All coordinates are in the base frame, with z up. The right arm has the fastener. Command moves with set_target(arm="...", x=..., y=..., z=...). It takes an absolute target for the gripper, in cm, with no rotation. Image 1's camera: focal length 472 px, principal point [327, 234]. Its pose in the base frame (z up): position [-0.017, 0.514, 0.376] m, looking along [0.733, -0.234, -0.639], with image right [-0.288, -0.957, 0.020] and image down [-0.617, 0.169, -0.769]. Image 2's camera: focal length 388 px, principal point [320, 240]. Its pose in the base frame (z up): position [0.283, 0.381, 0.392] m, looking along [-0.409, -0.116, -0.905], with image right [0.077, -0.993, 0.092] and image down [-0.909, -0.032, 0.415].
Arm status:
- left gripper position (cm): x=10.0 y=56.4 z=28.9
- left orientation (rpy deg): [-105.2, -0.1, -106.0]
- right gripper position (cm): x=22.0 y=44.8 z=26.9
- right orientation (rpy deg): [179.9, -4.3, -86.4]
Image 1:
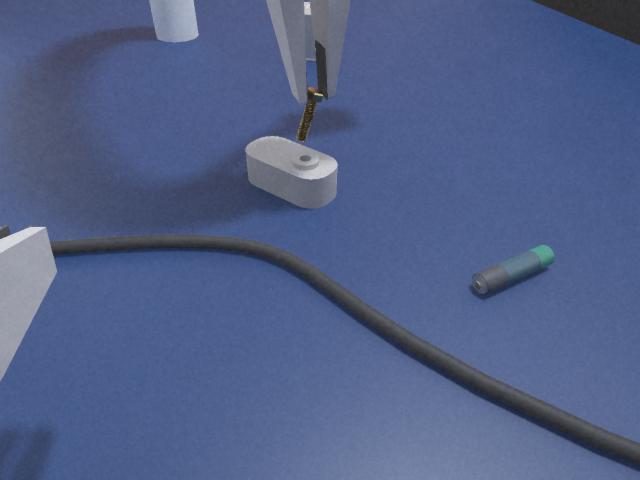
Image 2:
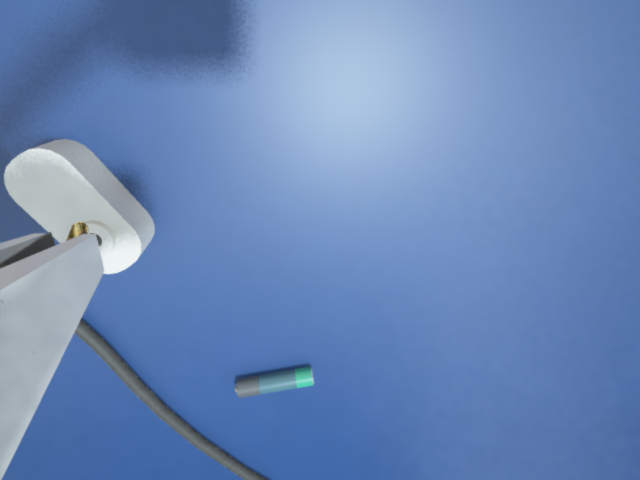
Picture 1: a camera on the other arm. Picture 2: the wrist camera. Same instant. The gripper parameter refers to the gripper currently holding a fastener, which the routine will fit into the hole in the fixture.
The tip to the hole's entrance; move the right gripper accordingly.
set_target(arm="right", x=21.2, y=44.7, z=26.2)
